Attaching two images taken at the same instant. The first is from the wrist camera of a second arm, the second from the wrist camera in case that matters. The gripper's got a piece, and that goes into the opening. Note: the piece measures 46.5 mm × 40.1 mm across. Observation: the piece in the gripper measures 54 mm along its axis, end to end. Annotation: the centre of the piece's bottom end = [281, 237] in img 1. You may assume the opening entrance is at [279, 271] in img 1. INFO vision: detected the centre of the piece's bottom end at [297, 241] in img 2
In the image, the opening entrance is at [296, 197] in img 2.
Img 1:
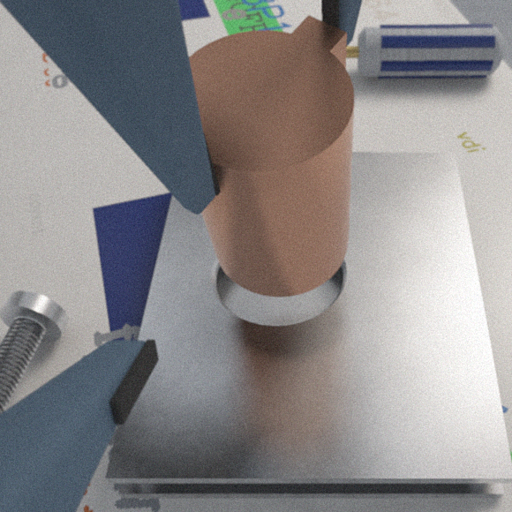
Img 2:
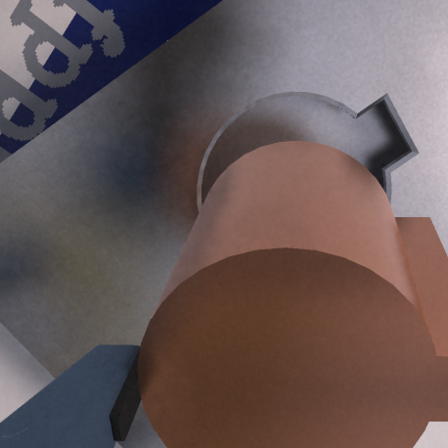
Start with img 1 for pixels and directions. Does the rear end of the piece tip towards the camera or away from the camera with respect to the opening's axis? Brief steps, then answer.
Leading end at [281, 237]
50 mm back along its center line: [263, 109]
If it were straight, that would be at [266, 80]
The difference has a component of 25.5 px towards the camera
At about 2.57 px/mm, that's 25.5 / 2.57 = 9.9 mm
Its rear end leans asin(9.9 / 50) = 11° that way, so its leading end points away from the camera
Answer: towards
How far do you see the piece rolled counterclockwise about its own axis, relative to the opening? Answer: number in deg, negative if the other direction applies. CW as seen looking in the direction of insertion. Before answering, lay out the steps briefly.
Across its leading end, its midline runs from [227, 208] to [337, 268]
Matched to the opening, that would run from [215, 237] to [347, 238]
So it's rolled about 32° clockwise
Answer: -32
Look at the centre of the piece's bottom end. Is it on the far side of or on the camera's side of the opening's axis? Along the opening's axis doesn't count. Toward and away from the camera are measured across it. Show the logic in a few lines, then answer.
Img 1: leading end at [281, 237], opening at [279, 271]
Img 2: leading end at [297, 241], opening at [296, 197]
Let g be the gap along the axis, d the offset away from img 1's camera, and s the offset to the right in img 1
s ≈ 1.8 mm
In img 1 it looks 9.9 mm out along the axis: 0.67 g + 0.74 d = 9.9
In img 2 it looks -5.1 mm across the axis (right is positive): 1.0 d + 0.07 s = -5.1
Solving: g = 20.5 mm, d = -5.2 mm
Answer: camera's side
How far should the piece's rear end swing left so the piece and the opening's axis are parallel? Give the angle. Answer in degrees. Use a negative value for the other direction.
-2
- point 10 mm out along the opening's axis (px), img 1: [277, 250]
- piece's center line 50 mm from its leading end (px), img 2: [289, 373]
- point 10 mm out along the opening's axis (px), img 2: [303, 206]
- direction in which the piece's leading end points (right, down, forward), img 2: [0.01, -0.51, 0.86]
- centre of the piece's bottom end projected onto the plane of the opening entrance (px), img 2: [284, 218]
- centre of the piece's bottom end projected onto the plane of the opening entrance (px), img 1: [285, 282]
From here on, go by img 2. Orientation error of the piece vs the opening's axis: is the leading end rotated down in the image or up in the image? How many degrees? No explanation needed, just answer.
up, 6°
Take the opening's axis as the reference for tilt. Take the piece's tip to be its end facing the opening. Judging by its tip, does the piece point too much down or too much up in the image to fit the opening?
up
